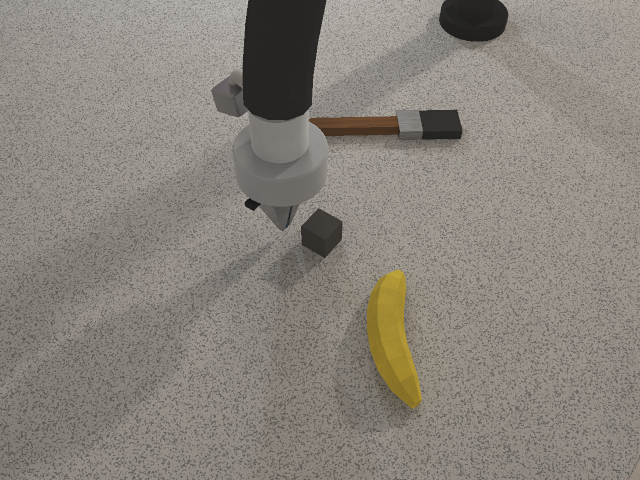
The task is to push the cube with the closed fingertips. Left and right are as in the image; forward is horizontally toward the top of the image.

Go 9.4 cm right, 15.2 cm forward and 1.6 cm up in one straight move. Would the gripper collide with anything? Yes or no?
No
